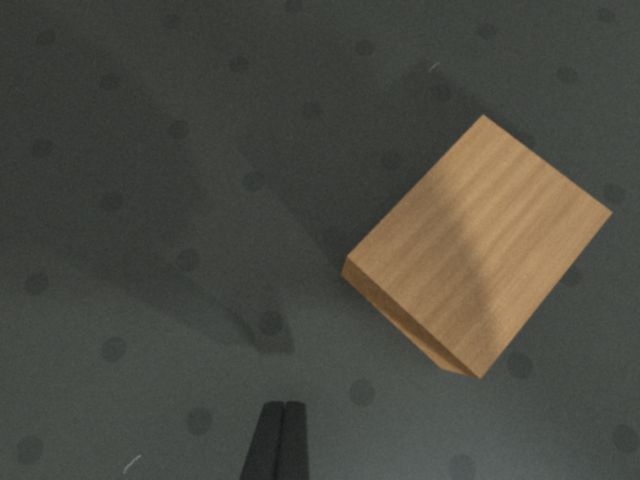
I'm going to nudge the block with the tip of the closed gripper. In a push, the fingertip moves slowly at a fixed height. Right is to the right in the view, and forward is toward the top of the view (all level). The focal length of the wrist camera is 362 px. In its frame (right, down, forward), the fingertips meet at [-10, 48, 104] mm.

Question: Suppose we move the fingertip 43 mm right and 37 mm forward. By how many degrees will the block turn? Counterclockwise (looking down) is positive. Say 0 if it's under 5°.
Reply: 0

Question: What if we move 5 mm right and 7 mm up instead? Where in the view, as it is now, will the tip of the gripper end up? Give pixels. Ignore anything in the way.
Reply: [300, 411]
